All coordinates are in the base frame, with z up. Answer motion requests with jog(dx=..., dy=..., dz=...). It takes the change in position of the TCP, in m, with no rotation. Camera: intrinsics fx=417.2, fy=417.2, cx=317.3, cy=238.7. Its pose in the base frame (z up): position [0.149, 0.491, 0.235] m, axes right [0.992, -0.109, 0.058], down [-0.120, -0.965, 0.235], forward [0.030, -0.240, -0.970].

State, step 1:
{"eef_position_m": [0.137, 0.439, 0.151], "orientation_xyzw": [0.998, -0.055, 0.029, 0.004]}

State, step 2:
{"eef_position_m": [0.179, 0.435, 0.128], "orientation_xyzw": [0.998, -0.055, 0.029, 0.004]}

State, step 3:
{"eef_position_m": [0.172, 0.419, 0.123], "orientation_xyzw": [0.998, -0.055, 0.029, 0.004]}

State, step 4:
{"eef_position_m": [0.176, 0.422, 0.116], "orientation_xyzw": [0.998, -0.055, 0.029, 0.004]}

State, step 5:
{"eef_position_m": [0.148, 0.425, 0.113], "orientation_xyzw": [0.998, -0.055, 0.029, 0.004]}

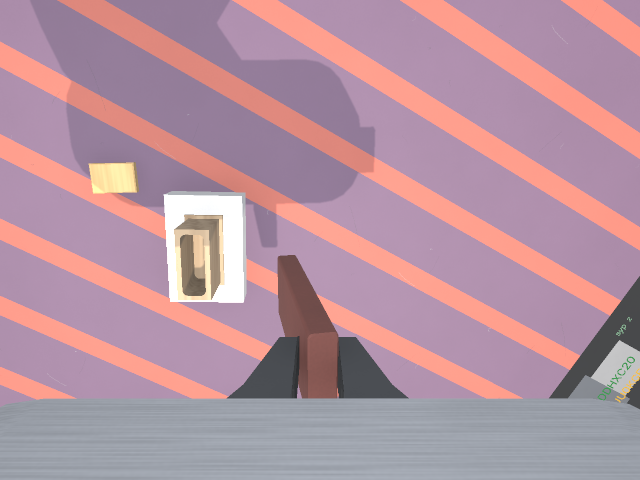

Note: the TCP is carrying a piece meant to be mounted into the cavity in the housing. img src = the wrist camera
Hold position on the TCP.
jog(dx=0.000, dy=0.000, dz=0.000)
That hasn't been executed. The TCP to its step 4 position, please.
jog(dx=0.028, dy=-0.003, dz=0.003)
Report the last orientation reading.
[0.998, -0.055, 0.029, 0.004]
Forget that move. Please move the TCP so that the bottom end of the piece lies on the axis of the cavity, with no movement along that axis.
jog(dx=-0.046, dy=0.010, dz=0.000)
